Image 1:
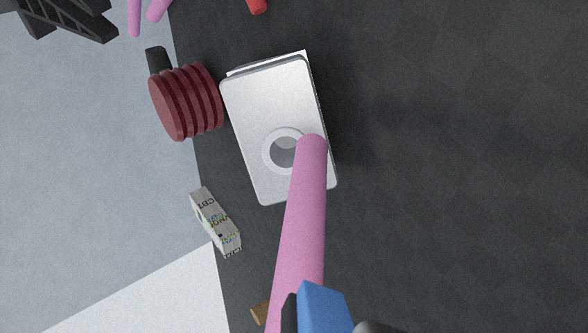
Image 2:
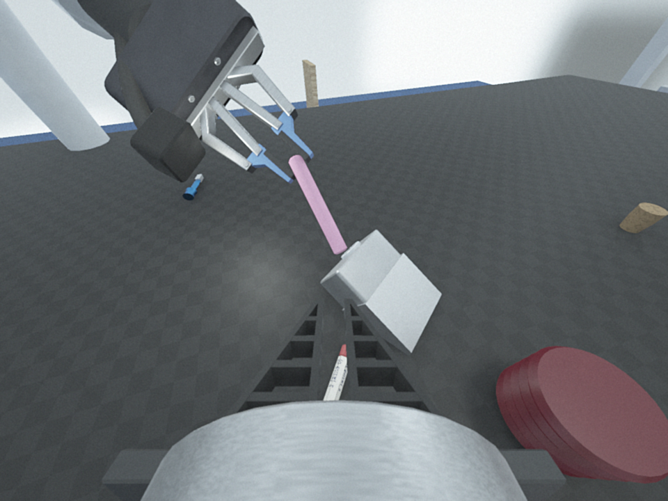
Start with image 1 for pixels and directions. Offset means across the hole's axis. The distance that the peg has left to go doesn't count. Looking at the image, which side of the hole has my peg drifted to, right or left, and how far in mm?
Right, 10.5 mm
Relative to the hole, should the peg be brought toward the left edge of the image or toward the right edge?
It should be brought toward the left edge.
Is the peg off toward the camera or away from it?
toward
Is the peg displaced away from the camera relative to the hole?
No
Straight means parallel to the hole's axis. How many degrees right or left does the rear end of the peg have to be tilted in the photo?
7° right.
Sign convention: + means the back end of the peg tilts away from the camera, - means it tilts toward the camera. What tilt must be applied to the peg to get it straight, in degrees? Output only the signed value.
-15
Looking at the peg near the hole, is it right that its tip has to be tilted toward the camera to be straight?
No
